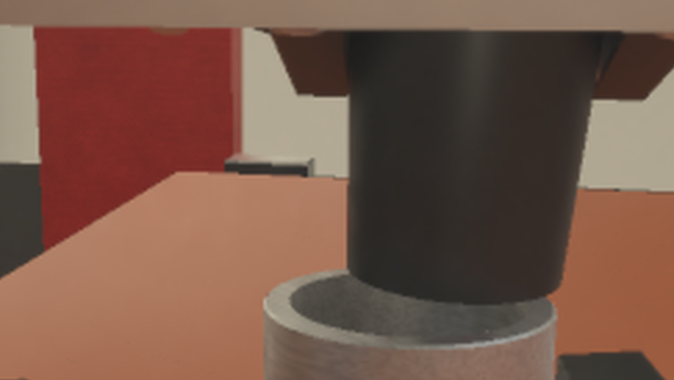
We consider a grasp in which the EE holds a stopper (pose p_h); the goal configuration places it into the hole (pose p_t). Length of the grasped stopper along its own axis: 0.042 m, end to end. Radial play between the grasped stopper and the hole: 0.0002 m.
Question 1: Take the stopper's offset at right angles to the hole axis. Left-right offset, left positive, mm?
-6 mm
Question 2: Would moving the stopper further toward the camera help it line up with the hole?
Yes
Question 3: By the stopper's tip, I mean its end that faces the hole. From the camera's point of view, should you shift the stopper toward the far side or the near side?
The near side
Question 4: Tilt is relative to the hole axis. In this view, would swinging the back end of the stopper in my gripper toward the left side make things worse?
No
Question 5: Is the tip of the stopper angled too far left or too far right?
Too far left
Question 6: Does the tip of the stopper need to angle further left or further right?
Further right
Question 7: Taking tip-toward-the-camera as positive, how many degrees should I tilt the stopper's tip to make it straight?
2 degrees
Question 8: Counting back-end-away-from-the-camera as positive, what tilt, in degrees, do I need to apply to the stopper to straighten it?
2 degrees
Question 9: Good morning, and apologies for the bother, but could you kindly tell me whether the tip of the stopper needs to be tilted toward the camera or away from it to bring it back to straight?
Toward
